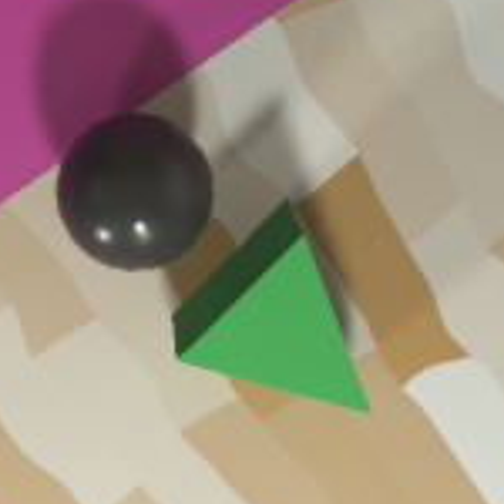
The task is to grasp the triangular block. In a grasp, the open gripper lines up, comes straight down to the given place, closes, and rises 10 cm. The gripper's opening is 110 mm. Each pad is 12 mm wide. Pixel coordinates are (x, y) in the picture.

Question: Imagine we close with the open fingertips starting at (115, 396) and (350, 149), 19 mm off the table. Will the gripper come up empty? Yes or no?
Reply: No
